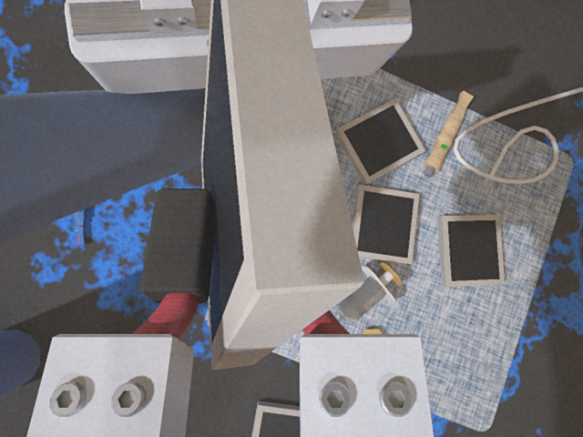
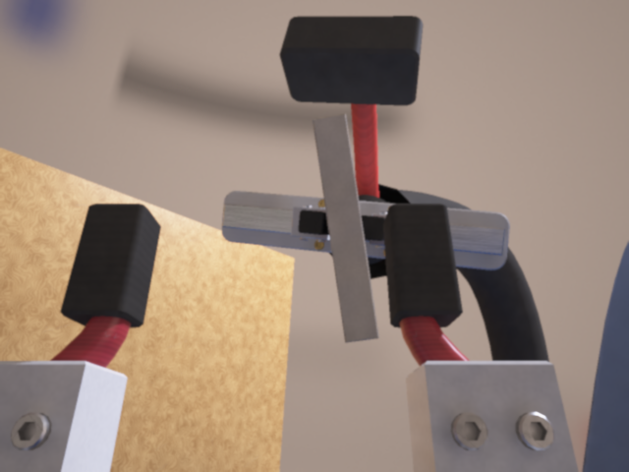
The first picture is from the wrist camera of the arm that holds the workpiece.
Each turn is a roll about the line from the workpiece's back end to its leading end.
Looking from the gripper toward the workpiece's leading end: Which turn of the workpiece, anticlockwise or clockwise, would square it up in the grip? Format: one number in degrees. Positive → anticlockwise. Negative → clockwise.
14
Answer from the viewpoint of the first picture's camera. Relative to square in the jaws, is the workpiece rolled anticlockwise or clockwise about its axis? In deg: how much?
Clockwise, 14°
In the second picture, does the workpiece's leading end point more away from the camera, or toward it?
Toward
